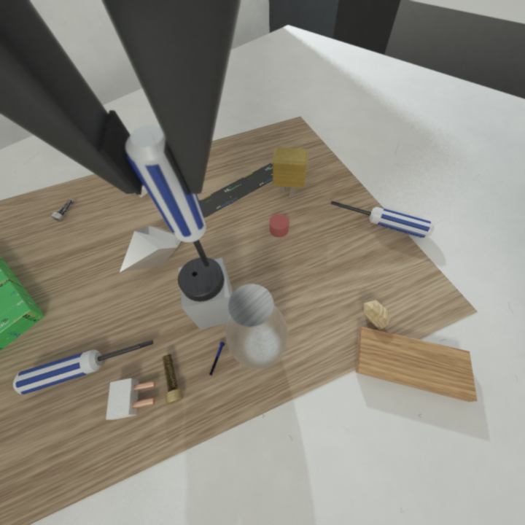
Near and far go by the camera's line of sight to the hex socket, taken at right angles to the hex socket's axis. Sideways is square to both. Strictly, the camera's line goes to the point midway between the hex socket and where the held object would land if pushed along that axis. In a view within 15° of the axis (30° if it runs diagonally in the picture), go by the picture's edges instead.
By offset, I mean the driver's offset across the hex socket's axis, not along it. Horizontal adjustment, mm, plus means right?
-10.9 mm
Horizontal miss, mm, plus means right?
10.9 mm
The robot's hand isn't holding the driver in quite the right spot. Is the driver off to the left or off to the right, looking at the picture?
It's off to the right.
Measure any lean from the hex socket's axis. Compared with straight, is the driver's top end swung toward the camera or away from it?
The top end is swung toward the camera.
